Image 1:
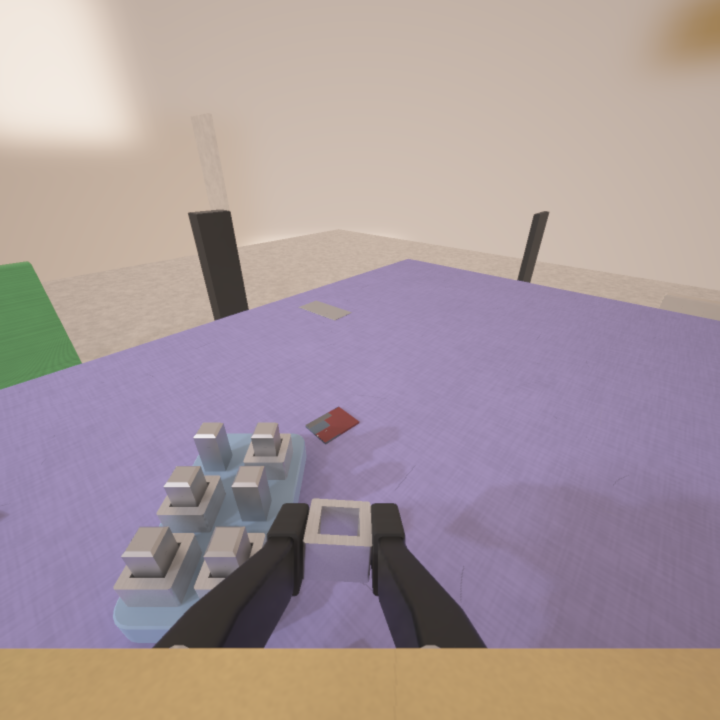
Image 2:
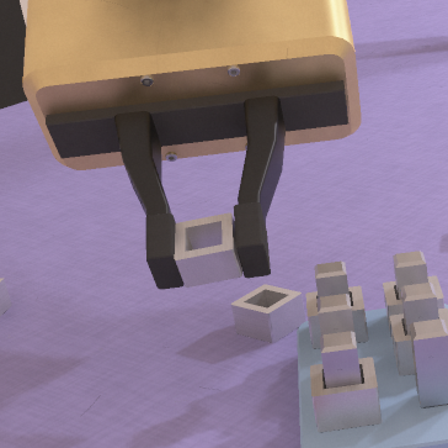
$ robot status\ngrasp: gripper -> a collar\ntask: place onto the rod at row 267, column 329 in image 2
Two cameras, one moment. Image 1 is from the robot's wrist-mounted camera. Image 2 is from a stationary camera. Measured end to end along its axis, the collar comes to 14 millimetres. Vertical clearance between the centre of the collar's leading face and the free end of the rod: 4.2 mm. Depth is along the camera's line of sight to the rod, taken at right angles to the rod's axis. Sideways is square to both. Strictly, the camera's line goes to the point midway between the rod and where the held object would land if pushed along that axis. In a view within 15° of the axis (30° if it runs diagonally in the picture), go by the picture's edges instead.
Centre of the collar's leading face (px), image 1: (337, 554)
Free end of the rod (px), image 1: (224, 539)
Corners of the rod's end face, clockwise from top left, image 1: (216, 527), (240, 527), (232, 551), (207, 551)
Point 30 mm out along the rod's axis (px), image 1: (205, 487)
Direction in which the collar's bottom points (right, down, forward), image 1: [-0.08, 0.97, 0.22]
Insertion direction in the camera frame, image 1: [0.00, 0.86, 0.51]
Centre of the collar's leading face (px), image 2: (213, 264)
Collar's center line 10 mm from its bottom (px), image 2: (206, 244)
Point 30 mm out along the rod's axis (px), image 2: (319, 192)
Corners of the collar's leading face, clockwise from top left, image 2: (185, 251), (240, 240), (242, 277), (185, 288)
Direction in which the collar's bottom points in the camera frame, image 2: [0.11, 0.69, 0.71]
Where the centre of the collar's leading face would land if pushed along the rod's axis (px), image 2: (215, 274)
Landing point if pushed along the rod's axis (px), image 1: (337, 561)
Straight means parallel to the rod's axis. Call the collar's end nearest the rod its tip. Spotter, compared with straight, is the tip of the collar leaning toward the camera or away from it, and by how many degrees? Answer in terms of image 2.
Away from the camera, 18°
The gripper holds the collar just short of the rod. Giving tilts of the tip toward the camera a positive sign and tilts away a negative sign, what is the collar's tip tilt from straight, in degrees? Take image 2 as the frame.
-18°
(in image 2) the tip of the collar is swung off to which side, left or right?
right
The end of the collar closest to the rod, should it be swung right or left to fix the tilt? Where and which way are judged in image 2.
It should be swung left.
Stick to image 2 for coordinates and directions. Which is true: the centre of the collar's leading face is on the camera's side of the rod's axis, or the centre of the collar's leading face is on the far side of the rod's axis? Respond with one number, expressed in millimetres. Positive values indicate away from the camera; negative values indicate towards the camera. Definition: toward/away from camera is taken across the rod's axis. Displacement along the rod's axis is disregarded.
11.2
